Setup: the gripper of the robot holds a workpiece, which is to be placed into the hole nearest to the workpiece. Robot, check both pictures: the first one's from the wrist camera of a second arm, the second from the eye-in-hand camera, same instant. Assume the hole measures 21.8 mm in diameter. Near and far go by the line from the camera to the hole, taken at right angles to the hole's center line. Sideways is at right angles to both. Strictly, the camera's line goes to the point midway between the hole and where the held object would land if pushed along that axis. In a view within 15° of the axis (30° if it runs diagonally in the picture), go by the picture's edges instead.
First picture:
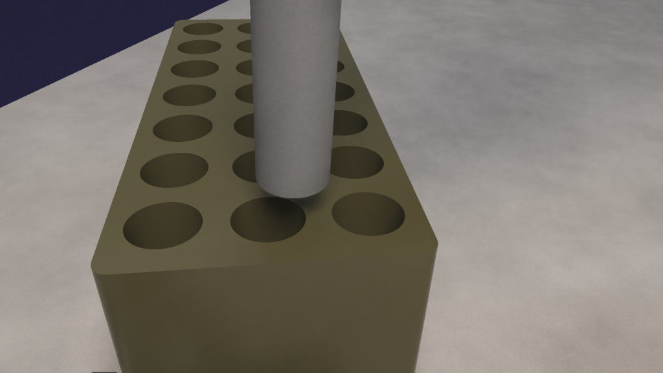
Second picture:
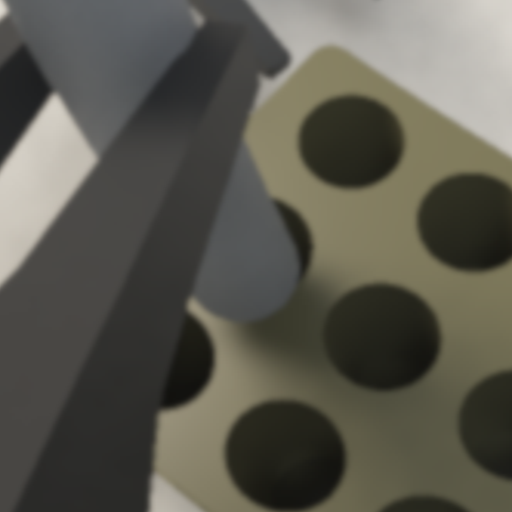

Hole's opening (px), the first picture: [268, 218]
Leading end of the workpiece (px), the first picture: [292, 179]
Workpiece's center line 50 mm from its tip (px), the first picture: [295, 5]
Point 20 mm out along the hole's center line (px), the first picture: [265, 159]
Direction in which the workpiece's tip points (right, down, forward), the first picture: [-0.06, 0.81, 0.59]
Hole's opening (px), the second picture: [257, 246]
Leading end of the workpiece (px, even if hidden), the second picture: [242, 270]
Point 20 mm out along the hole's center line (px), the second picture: [239, 203]
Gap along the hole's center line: 10 mm
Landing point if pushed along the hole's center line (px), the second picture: [251, 288]
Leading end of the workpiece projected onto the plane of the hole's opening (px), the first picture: [293, 207]
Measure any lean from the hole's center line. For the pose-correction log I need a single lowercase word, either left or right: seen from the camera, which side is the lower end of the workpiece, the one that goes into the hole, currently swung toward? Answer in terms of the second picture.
right
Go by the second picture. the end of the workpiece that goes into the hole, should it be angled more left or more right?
left
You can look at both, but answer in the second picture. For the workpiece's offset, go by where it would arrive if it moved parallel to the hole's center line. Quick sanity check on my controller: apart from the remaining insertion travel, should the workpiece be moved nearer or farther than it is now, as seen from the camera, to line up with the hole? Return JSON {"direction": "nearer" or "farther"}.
{"direction": "farther"}
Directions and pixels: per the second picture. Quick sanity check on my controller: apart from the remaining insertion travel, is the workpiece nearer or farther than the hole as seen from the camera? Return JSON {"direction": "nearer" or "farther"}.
{"direction": "nearer"}
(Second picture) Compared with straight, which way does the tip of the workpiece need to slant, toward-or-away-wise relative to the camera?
Away from the camera
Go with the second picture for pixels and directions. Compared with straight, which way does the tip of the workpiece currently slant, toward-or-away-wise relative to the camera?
Toward the camera
